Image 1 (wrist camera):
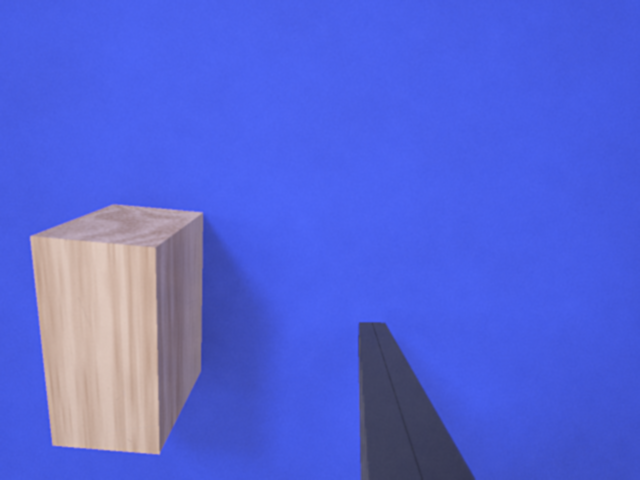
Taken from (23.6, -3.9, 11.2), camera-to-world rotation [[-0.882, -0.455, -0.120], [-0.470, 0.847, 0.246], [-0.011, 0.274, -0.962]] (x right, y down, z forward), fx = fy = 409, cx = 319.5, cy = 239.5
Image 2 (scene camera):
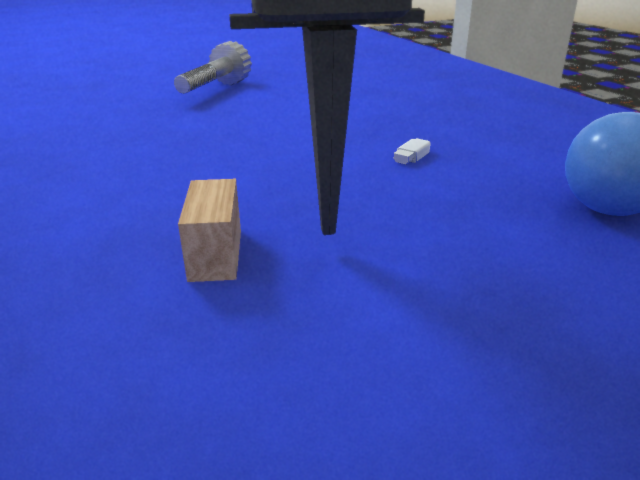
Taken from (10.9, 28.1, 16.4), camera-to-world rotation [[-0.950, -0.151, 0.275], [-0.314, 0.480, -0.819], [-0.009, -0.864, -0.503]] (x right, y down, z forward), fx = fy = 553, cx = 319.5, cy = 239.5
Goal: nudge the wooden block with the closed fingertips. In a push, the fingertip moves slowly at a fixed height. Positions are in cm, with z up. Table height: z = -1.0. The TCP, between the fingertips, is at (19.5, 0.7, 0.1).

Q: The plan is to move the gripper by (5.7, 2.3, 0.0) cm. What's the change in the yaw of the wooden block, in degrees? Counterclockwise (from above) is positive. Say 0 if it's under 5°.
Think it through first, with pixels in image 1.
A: The push goes from (370, 329) to (166, 310).
In image 1, it goes mostly left.
The center of mass is at (134, 318). Projected to the push's height, it's at (144, 307).
The push's line passes through the center of mass.
Pushing left, through the center of mass, slides it with almost no turn.
Answer: 0
